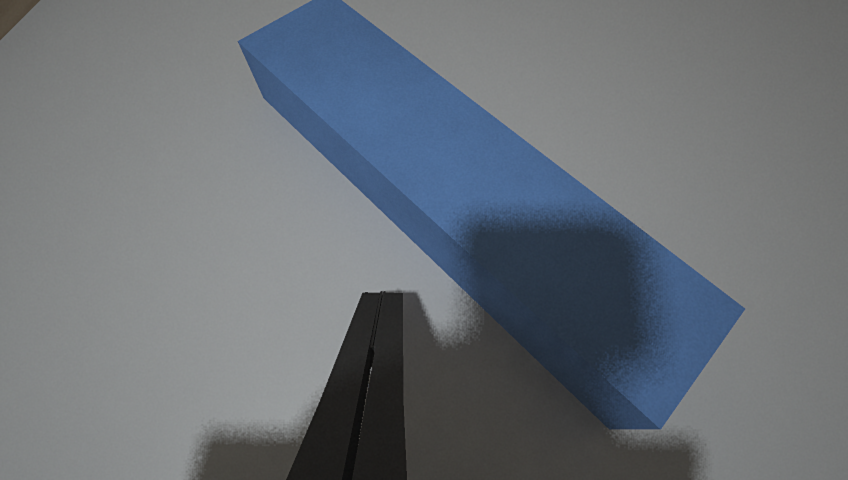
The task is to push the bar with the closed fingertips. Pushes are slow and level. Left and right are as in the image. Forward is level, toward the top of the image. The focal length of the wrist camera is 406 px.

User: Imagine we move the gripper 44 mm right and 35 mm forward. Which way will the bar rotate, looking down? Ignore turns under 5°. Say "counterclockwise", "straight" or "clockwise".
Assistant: counterclockwise
